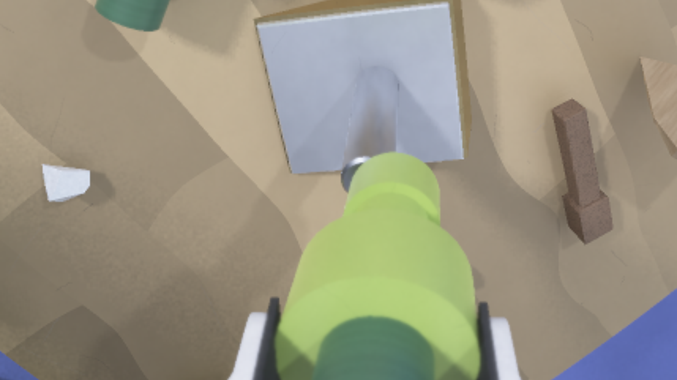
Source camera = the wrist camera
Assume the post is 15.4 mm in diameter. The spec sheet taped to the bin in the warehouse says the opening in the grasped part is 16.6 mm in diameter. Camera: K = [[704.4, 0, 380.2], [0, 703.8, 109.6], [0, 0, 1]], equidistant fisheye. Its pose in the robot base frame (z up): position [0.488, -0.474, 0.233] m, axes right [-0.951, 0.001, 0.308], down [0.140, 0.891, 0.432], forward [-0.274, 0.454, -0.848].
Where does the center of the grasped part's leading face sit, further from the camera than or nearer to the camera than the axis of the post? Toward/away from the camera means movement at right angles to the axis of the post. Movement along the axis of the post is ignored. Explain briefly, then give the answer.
Leading end at (394,193), post at (367,181)
Gap along the axis ≈ 3.3 mm
Pushed straight on, it lands at (394,186)
Its miss has a component of 2.9 px further from the camera
Scale that way ≈ 2.86 px/mm
Offset = 2.9 / 2.86 = 1.0 mm
Final answer: Further
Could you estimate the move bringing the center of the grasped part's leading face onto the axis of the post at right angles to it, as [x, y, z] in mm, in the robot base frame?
[7.3, -1.5, -2.7]
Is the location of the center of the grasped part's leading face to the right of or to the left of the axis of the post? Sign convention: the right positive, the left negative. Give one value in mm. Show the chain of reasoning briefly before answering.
Leading end at (394,193), post at (367,181)
Gap along the axis ≈ 3.3 mm
Pushed straight on, it lands at (394,186)
Its miss has a component of 27.9 px to the right
Scale that way ≈ 3.54 px/mm
Offset = 27.9 / 3.54 = 7.9 mm
Final answer: +7.9
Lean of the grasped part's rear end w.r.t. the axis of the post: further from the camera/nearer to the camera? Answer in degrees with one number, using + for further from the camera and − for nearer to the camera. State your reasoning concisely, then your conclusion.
Leading end at (394,193)
50 mm back along its center line: (383,292)
If it were straight, that would be at (388,325)
The difference has a component of 29.4 px nearer to the camera
At about 3.12 px/mm, that's 29.4 / 3.12 = 9.4 mm
Its rear end leans asin(9.4 / 50) = 11° that way, so its leading end points further from the camera
Final answer: -11
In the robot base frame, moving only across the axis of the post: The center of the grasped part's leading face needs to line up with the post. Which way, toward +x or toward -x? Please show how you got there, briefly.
Move to the right ≈ -7.9 mm, along [-0.94, 0.06, 0.35]
Move further from the camera ≈ -1.0 mm, along [0.04, 1.00, -0.07]
x: -7.9 × -0.94 + -1.0 × 0.04 = 7.4 mm
Final answer: +x
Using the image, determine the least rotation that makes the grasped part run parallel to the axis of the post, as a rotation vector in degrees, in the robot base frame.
[-10, -1, 4]
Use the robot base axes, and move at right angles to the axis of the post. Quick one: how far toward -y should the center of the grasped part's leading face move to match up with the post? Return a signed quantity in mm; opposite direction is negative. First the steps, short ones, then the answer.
Move to the right ≈ -7.9 mm, along [-0.94, 0.06, 0.35]
Move further from the camera ≈ -1.0 mm, along [0.04, 1.00, -0.07]
y: -7.9 × 0.06 + -1.0 × 1.0 = -1.5 mm
Final answer: +1.5
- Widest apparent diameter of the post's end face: 47 px
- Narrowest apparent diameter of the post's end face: 38 px
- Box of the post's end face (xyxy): [343, 161, 391, 200]
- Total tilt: 11 degrees
